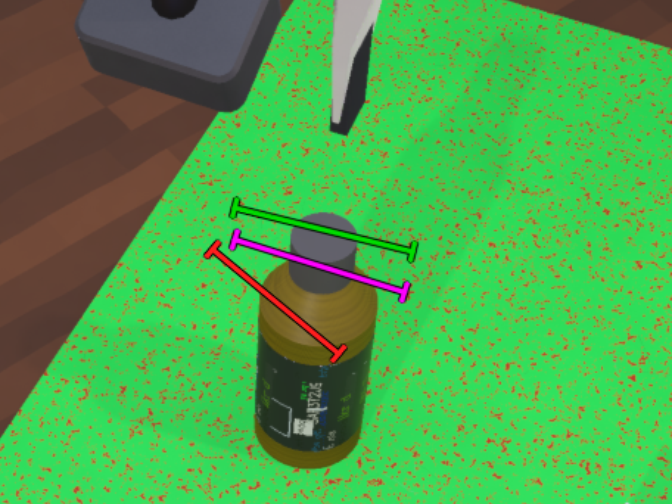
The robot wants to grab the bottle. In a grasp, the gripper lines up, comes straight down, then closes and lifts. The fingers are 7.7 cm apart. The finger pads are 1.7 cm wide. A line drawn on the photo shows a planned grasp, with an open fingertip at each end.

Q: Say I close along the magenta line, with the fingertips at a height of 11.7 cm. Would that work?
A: Yes.
